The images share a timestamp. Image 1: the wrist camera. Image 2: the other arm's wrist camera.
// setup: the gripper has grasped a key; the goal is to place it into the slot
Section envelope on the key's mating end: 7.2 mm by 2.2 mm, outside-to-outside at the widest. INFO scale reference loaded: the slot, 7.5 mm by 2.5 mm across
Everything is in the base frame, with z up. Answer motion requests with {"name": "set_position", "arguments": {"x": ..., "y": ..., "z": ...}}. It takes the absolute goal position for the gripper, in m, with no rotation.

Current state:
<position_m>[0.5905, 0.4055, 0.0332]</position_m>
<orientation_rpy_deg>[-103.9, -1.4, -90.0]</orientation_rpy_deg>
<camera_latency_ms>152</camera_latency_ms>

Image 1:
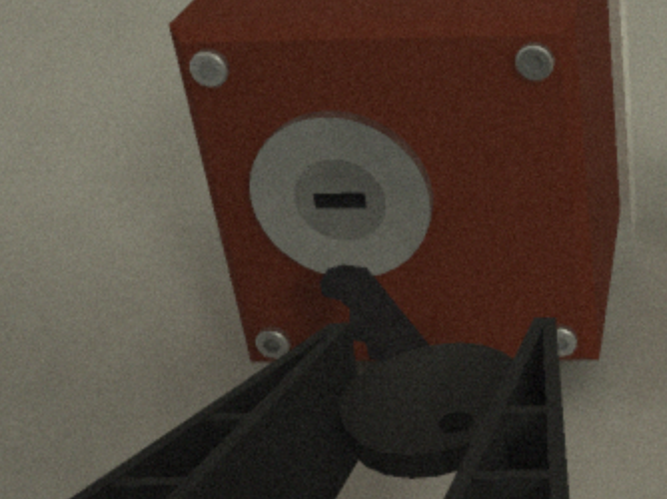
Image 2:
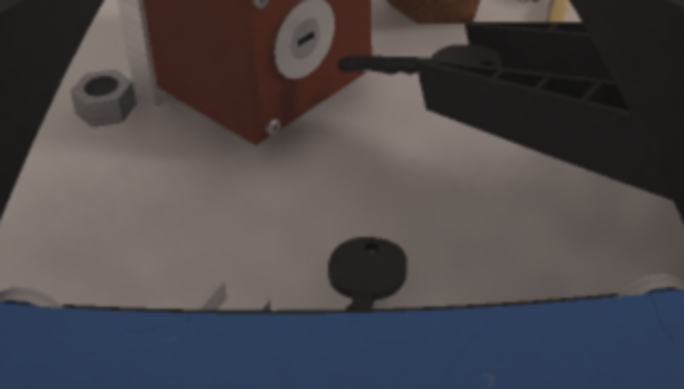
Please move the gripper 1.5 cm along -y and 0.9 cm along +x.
{"name": "set_position", "arguments": {"x": 0.5995, "y": 0.3905, "z": 0.0332}}

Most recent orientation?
[-103.9, -1.4, -90.0]
